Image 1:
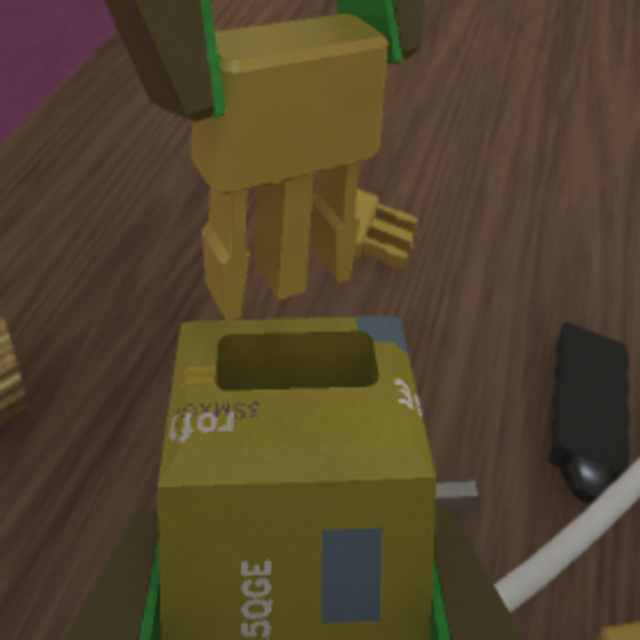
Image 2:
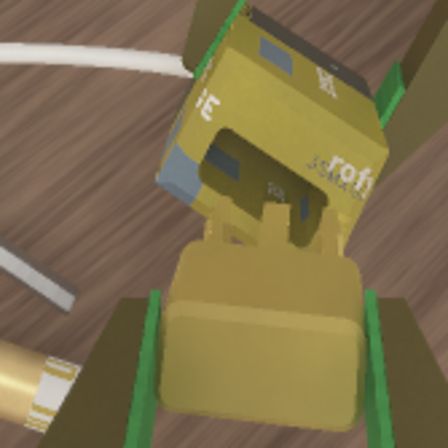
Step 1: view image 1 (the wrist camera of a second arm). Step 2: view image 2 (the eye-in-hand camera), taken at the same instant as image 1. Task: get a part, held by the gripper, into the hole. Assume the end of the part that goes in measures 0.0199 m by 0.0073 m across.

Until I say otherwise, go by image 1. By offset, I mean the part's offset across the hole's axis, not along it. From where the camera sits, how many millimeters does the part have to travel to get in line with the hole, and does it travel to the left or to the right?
2.4 mm, to the right

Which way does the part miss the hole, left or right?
left

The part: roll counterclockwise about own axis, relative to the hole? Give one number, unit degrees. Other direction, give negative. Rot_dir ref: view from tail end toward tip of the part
26

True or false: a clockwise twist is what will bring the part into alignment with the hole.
True

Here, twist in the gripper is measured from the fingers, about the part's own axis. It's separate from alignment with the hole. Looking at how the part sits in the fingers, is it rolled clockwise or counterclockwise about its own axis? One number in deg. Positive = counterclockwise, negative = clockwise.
-4

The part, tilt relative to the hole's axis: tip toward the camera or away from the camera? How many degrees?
Toward, 1°
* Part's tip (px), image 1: (278, 279)
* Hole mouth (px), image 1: (296, 359)
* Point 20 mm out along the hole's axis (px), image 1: (297, 221)
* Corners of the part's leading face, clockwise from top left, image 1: (204, 280), (323, 243), (351, 278), (226, 321)
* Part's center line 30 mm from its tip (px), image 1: (293, 61)
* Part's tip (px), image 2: (275, 230)
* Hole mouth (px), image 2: (262, 186)
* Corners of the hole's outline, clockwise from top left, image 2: (221, 122), (332, 197), (305, 252), (193, 176)
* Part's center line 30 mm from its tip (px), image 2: (261, 351)
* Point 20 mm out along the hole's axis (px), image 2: (261, 249)
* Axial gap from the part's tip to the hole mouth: 11.7 mm
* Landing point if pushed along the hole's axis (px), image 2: (275, 195)
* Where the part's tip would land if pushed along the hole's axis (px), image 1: (278, 359)
